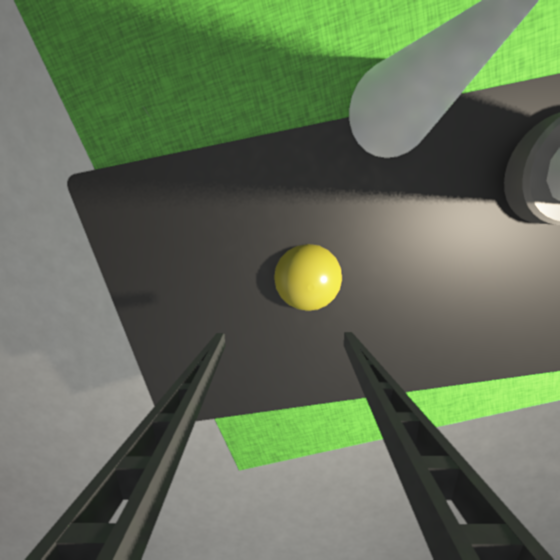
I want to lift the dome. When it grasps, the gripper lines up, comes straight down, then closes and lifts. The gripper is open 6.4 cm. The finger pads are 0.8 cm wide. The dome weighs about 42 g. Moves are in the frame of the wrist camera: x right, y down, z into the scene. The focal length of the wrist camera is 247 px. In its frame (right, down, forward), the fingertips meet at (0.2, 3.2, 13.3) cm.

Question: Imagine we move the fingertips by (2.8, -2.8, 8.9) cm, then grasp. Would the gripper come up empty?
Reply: Yes.

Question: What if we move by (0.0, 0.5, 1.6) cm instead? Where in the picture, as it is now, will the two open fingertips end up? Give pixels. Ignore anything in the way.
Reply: (230, 342) and (337, 341)

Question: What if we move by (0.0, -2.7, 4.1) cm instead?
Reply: (237, 286) and (328, 285)
